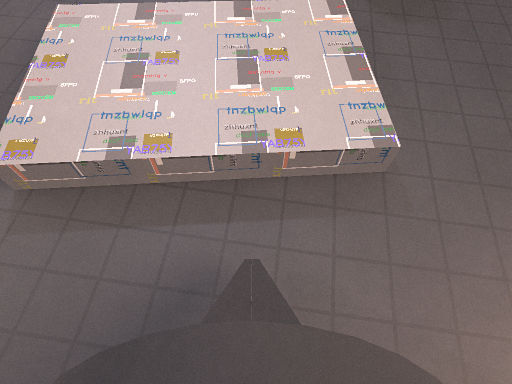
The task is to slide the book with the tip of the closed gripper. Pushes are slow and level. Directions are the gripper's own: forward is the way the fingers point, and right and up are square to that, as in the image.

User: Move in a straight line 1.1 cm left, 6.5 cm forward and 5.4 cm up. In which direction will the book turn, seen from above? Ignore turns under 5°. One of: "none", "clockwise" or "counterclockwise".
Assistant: counterclockwise

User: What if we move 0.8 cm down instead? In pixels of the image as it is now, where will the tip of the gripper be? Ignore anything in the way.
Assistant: (251, 281)
